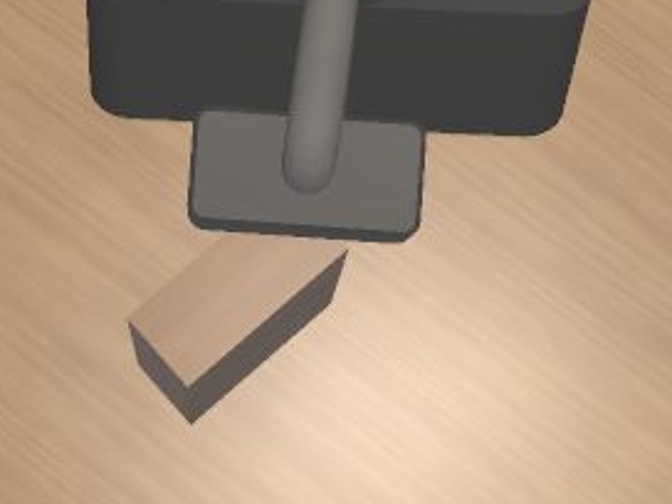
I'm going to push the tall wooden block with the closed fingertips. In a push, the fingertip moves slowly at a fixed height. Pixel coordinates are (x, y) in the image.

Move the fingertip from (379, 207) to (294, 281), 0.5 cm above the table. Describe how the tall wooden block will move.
It slides along with almost no turn.
